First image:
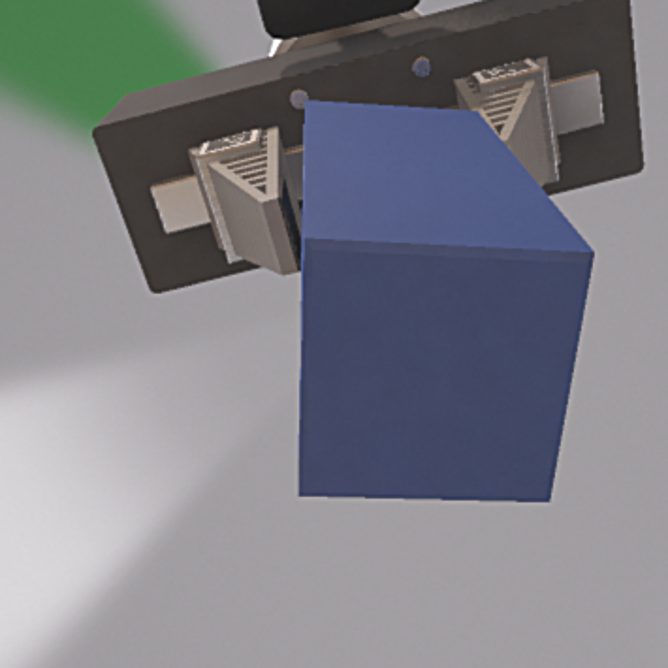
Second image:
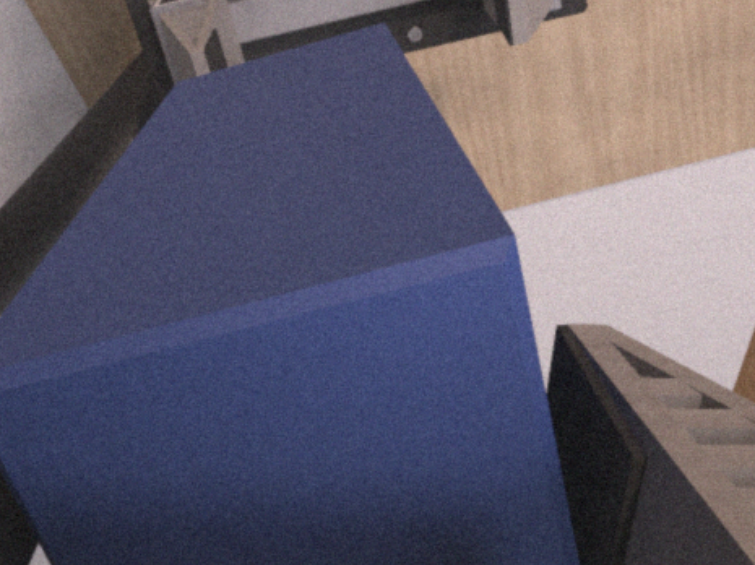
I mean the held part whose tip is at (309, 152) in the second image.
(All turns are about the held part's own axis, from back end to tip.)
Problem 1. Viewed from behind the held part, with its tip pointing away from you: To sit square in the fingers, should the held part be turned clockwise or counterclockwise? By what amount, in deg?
clockwise, 16.9 deg
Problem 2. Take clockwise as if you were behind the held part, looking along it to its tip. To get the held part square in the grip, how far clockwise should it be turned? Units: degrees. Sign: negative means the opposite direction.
16.9
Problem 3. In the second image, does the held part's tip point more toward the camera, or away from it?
away
